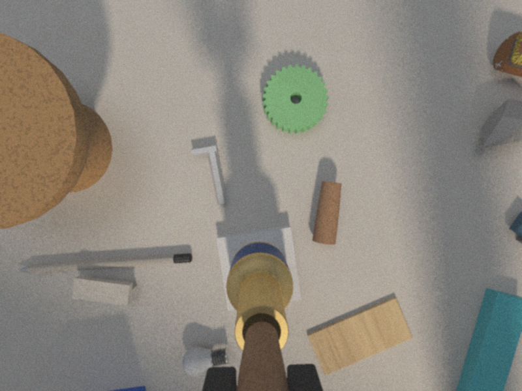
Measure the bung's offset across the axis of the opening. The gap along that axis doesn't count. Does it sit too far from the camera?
Yes.

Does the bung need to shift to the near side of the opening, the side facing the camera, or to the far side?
near
